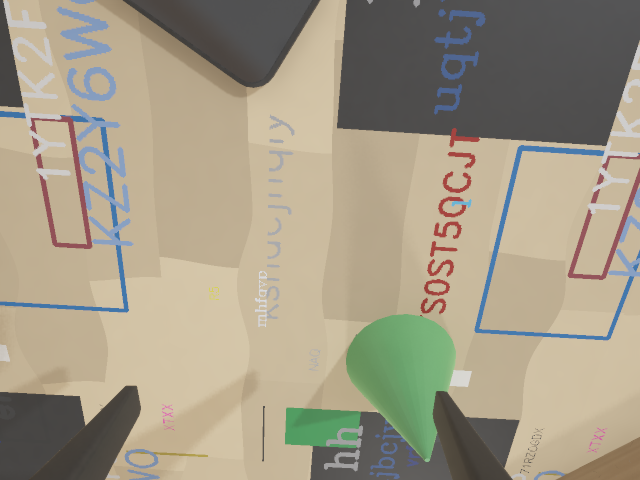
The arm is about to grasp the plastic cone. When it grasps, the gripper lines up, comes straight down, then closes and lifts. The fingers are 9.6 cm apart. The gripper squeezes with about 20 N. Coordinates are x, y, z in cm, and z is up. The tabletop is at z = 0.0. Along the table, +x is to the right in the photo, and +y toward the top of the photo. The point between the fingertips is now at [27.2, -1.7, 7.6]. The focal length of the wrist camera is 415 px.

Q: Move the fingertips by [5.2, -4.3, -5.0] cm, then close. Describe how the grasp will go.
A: It's held firmly, and lifts cleanly.

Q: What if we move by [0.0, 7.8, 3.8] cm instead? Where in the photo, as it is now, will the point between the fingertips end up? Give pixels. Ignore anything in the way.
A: [254, 204]

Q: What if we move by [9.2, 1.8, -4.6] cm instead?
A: [519, 284]

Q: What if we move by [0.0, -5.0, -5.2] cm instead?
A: [298, 402]

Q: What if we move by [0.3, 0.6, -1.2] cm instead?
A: [296, 361]

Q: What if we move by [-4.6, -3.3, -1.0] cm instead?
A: [170, 449]

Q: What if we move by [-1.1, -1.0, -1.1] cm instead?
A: [258, 401]

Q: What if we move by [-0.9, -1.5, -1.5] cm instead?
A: [267, 402]
